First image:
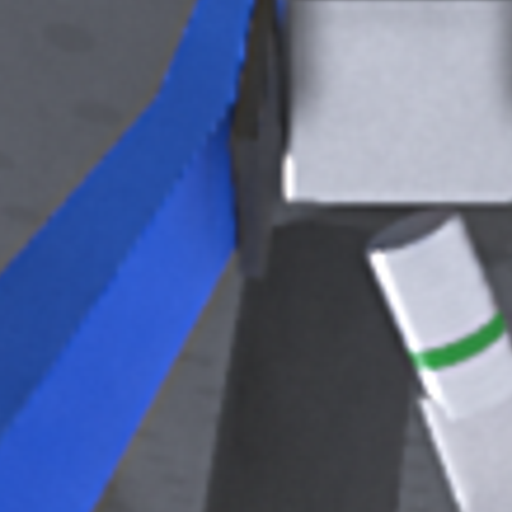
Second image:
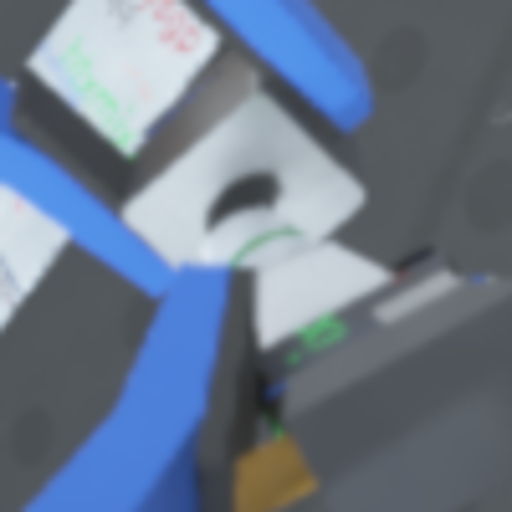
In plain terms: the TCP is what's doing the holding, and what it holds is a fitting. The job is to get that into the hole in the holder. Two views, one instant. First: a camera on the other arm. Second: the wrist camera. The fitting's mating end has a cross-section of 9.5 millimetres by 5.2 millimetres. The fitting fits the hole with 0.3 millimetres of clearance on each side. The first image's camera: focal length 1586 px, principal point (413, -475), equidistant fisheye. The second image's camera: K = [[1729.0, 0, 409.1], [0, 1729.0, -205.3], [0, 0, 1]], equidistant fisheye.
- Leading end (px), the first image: (411, 229)
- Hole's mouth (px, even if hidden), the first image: (409, 152)
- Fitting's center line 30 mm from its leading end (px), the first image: (507, 452)
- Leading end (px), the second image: (242, 236)
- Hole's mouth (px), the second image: (243, 206)
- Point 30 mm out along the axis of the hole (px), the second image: (236, 330)
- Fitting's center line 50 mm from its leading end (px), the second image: (376, 357)
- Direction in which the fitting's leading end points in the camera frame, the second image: [-0.30, 0.05, 0.95]
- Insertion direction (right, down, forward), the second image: [-0.07, -0.17, 0.98]
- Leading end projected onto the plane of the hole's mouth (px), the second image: (244, 205)
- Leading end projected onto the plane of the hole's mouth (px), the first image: (411, 152)
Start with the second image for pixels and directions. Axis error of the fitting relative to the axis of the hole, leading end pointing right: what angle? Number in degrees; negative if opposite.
-13
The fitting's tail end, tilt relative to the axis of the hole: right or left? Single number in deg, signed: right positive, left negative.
13
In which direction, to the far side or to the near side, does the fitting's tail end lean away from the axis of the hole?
Near side
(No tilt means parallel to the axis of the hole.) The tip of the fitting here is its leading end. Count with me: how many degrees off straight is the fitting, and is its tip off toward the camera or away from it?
14 degrees, away from the camera.
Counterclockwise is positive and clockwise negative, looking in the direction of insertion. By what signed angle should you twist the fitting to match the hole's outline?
+19°
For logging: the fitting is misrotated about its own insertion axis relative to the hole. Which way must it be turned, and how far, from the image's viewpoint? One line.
counterclockwise 19 degrees
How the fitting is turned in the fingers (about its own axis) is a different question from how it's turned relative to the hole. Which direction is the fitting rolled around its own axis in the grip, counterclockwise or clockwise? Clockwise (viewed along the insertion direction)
Counterclockwise
